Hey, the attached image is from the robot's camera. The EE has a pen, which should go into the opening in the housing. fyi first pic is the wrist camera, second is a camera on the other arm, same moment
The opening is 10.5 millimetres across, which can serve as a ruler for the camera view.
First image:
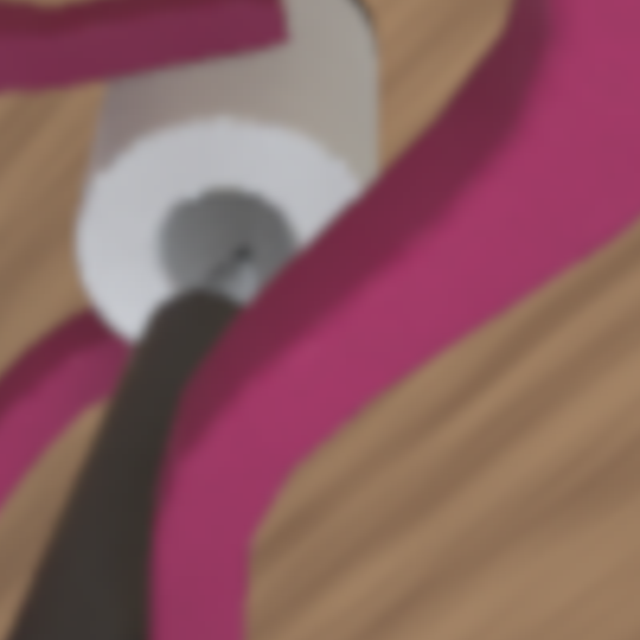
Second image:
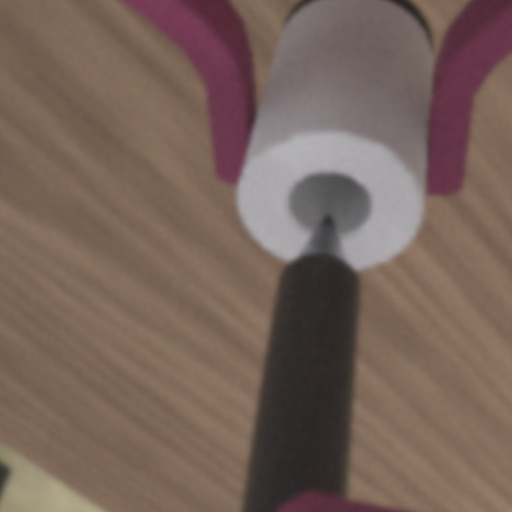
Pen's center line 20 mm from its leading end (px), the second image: (315, 316)
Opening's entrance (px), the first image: (226, 249)
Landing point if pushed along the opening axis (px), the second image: (328, 215)
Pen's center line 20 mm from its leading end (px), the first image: (190, 383)
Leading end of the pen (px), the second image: (328, 217)
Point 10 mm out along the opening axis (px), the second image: (321, 262)

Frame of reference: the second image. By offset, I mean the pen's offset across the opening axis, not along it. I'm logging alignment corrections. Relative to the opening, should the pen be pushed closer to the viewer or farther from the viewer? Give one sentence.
It should be pushed closer to the viewer.

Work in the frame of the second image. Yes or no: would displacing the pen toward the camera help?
Yes

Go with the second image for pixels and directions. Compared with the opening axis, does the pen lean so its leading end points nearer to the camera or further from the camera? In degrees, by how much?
8.7 degrees further

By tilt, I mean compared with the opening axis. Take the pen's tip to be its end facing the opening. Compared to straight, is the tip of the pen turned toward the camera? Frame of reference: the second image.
No
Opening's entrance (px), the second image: (329, 207)
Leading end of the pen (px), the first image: (245, 250)
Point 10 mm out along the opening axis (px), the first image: (220, 313)
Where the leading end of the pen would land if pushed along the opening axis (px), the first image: (245, 248)
